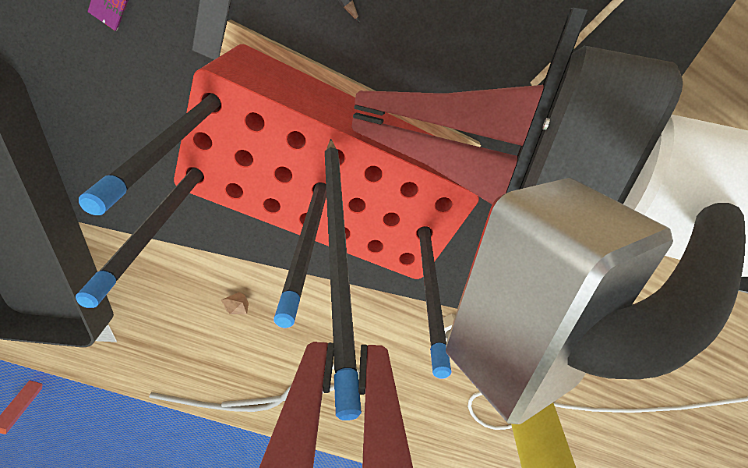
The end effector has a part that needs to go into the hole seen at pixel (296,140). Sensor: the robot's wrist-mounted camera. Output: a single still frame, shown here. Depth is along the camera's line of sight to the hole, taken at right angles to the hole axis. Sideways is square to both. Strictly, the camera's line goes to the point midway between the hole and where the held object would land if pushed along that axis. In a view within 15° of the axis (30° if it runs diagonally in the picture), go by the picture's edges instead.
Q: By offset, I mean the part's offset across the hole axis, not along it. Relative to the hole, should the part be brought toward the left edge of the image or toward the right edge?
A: It should be brought toward the left edge.

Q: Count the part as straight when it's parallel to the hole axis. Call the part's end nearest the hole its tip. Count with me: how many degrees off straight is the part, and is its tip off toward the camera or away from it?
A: 9 degrees, toward the camera.

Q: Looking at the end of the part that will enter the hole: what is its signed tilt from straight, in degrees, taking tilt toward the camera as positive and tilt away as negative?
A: 9°

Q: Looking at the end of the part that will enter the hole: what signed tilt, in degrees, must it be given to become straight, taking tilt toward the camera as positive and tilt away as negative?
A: -9°

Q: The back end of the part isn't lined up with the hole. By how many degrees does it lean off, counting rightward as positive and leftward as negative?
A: +13°

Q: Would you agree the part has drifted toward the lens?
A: Yes
